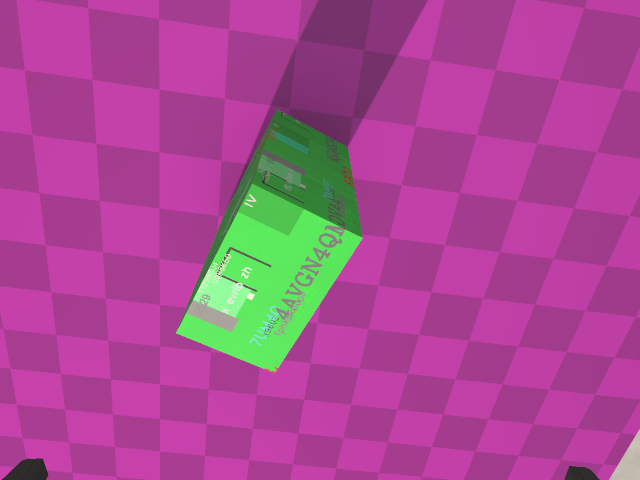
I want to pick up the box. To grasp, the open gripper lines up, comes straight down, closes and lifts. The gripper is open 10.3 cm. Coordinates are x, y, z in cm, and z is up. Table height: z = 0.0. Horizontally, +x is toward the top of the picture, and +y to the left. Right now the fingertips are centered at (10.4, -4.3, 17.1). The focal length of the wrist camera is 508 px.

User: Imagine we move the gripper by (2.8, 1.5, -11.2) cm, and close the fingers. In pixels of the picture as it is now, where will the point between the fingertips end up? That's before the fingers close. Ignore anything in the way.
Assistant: (272, 157)

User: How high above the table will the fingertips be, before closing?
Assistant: 5.9 cm

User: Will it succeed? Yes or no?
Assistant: No

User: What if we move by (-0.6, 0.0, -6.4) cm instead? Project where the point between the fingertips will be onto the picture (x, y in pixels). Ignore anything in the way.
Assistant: (312, 306)

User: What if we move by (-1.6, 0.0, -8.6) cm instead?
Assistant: (313, 296)
